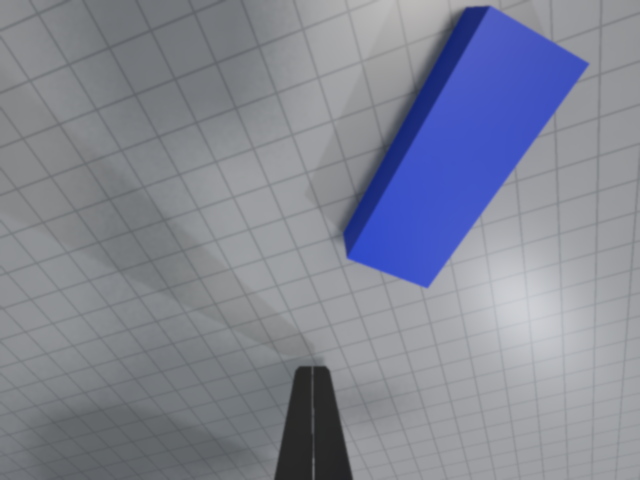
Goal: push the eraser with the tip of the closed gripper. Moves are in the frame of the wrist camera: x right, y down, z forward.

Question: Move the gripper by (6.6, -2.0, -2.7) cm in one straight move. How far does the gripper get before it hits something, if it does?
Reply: All the way

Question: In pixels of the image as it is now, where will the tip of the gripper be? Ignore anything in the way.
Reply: (594, 321)
